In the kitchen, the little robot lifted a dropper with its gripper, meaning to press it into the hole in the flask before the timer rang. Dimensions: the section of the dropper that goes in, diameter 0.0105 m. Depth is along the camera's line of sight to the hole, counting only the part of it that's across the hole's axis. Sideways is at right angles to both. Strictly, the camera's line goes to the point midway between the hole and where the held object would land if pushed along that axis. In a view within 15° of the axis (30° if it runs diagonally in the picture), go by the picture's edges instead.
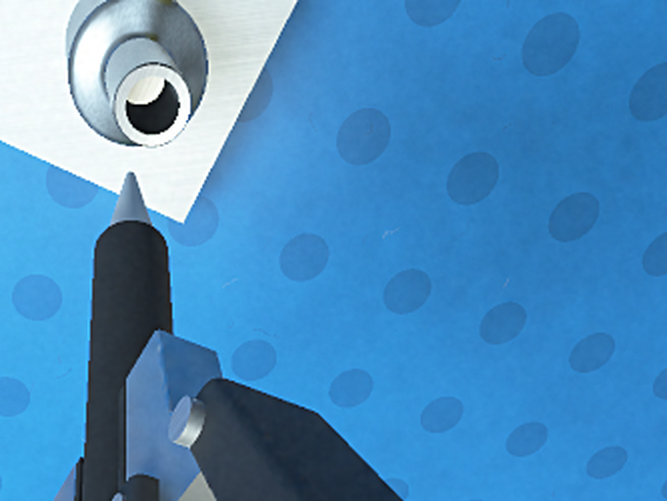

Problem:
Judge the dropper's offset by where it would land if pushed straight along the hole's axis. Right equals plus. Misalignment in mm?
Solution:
-8.9 mm
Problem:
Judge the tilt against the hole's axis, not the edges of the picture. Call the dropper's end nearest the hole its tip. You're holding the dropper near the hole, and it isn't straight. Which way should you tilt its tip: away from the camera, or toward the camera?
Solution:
away
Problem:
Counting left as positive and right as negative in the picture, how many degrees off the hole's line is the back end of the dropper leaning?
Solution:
7.6°
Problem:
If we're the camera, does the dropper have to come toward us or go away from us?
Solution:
toward us
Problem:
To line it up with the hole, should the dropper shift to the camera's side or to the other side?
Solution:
the camera's side
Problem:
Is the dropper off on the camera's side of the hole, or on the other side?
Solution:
the other side
